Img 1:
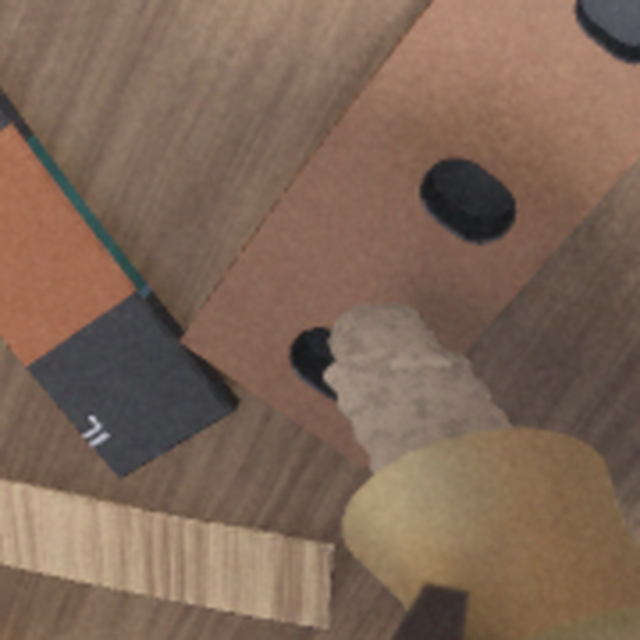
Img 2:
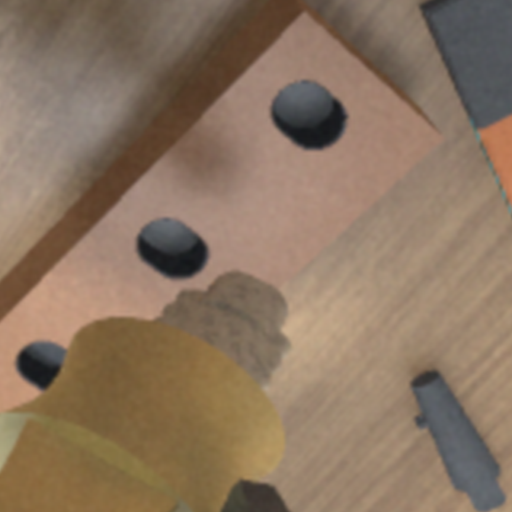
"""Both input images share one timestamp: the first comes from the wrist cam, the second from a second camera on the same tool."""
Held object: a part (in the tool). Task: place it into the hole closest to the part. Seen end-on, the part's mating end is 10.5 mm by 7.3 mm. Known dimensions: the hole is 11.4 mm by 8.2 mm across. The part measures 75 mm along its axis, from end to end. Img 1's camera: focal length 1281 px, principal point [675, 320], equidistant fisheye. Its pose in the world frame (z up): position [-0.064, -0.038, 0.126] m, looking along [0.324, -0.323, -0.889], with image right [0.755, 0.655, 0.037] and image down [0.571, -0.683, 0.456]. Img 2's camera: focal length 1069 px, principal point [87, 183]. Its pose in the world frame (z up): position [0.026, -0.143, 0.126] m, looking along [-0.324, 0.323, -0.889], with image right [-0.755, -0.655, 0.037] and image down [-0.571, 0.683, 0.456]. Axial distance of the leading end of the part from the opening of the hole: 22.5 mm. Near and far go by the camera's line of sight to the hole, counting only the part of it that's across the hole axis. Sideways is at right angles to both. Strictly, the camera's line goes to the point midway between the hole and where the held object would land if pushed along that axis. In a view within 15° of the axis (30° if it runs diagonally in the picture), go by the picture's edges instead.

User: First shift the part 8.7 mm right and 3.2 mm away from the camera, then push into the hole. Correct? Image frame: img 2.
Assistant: Not yet. That move goes the wrong way. Swing the part's back end 24 degrees right and 17 degrees away from the camera, pivoting on its tip. Twist it 25 degrees clockwise, as seen from its back end. Shift the part 8.7 mm left and 3.2 mm away from the camera. Then slide it straight in.
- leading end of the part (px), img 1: [375, 332]
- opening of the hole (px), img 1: [467, 201]
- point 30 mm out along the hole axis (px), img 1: [434, 318]
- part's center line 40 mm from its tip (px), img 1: [535, 592]
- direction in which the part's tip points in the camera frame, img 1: [-0.49, -0.52, 0.70]
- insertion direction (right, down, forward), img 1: [-0.04, -0.46, 0.89]
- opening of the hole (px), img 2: [172, 249]
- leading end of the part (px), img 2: [250, 301]
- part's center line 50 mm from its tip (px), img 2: [87, 506]
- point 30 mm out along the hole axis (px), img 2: [197, 370]
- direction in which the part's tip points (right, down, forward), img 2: [0.43, -0.28, 0.86]
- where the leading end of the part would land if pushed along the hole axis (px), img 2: [224, 217]
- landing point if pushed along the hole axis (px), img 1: [408, 245]

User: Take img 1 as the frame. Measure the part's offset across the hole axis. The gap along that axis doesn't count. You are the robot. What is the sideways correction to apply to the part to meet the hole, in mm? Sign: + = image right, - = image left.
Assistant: +5.1 mm

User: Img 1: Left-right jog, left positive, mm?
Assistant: -5.1 mm
